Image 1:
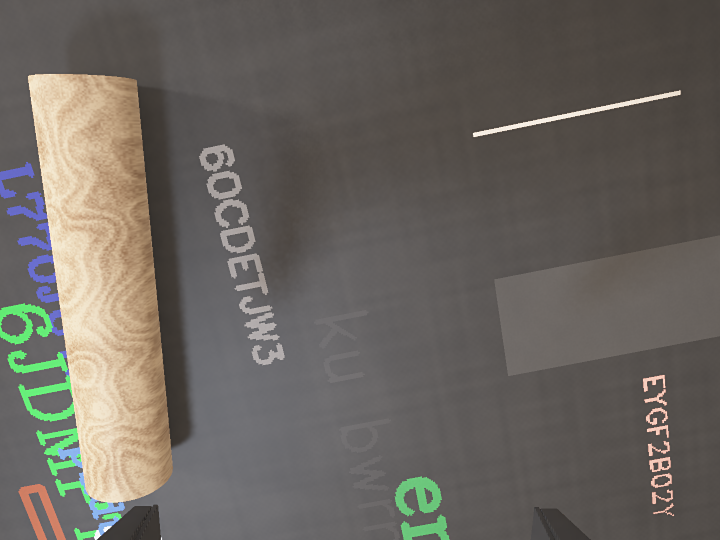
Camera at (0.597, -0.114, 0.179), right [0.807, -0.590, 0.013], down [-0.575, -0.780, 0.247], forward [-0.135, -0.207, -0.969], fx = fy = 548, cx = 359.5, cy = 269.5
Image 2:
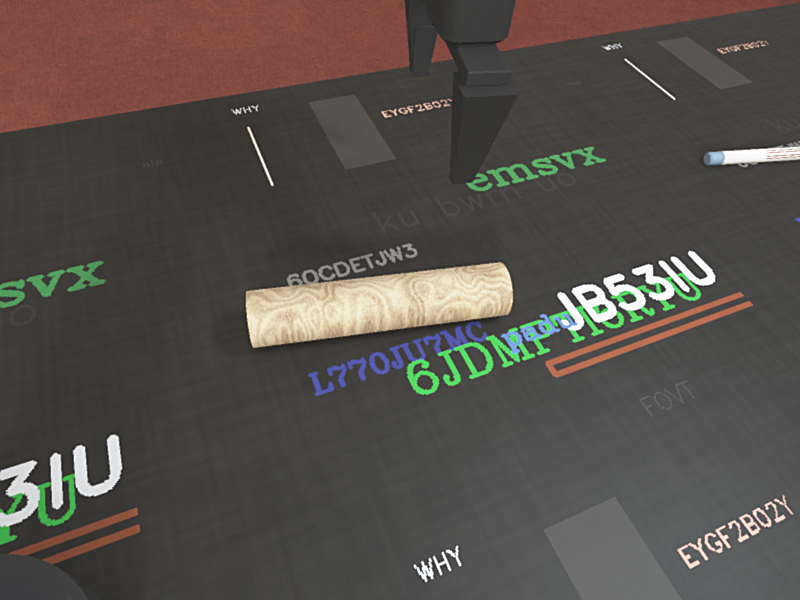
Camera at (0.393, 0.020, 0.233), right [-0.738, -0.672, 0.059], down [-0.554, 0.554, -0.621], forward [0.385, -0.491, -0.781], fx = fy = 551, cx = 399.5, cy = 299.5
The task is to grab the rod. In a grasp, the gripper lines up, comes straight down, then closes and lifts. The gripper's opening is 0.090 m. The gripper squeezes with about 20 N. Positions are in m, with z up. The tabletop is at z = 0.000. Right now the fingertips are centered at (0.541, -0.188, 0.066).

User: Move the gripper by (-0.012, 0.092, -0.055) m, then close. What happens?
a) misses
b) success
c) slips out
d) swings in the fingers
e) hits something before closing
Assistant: b
